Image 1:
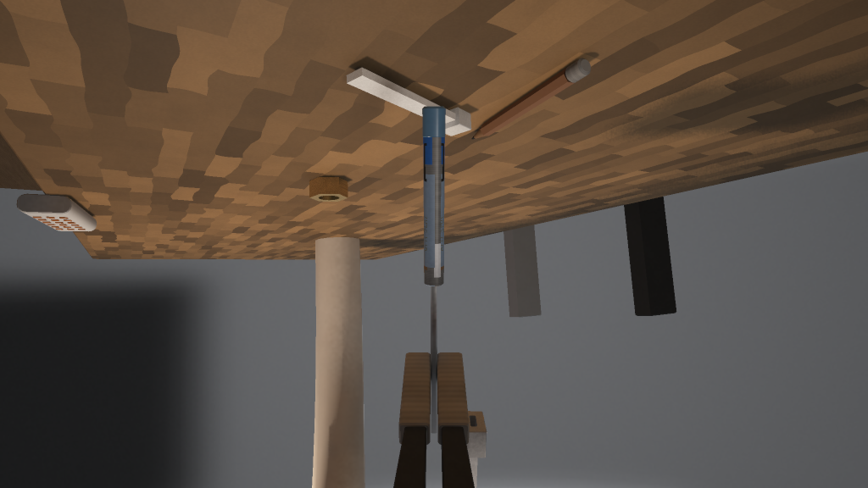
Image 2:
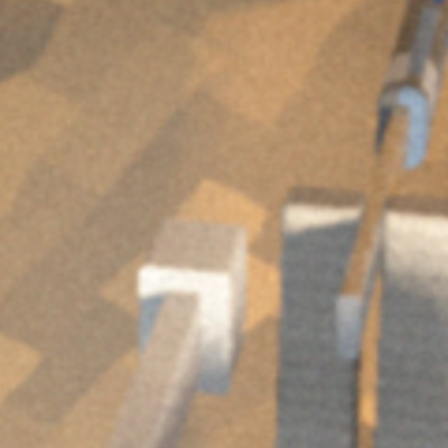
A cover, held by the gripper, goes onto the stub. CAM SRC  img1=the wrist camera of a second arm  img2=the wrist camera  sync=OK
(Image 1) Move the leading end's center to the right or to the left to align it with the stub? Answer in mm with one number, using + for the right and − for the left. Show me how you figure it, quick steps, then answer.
Leading end at (473, 420), stub at (434, 426)
Gap along the axis ≈ 0.6 mm
Pushed straight on, it lands at (473, 419)
Its miss has a component of 39.1 px to the right
Scale that way ≈ 2.59 px/mm
Offset = 39.1 / 2.59 = 15.1 mm
Answer: -15.1
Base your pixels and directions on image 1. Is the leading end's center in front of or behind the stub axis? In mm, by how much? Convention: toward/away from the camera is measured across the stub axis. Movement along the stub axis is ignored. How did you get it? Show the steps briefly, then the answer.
Image 1: leading end at (473, 420), stub at (434, 426)
Image 2: leading end at (203, 278), stub at (348, 327)
Let g be the gap along the axis, d the offset away from image 1's camera, and s the offset to the right in image 1
s ≈ 15.1 mm
In image 1 it looks -2.2 mm out along the axis: 0.78 g - 0.62 d + 0.03 s = -2.2
In image 2 it looks -0.7 mm out along the axis: 0.45 g - 0.86 d + 0.23 s = -0.7
Solving: g = 0.8 mm, d = 5.3 mm
Answer: behind, 5.3 mm
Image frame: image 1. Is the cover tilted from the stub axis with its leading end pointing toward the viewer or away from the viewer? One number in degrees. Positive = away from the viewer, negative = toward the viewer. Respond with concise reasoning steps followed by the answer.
Leading end at (473, 420)
20 mm back along its center line: (471, 465)
If it were straight, that would be at (471, 462)
The difference has a component of 2.4 px toward the viewer
At about 1.86 px/mm, that's 2.4 / 1.86 = 1.3 mm
Its rear end leans asin(1.3 / 20) = 4° that way, so its leading end points away from the viewer
Answer: 4
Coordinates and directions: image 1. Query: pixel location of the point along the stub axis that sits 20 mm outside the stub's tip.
(434, 469)
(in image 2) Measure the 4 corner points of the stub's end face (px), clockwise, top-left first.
(338, 295), (360, 298), (359, 359), (336, 356)
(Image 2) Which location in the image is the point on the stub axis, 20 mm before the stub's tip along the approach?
(324, 420)
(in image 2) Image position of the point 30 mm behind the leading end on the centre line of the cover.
(148, 433)
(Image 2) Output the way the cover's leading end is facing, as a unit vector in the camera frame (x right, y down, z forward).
[0.24, -0.35, 0.91]
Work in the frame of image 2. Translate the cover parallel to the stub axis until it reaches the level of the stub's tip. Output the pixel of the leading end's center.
(204, 276)
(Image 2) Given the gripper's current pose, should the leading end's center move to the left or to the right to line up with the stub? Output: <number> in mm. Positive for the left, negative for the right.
-15.9
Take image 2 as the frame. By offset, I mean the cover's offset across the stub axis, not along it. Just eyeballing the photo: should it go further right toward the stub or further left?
It should go further right.
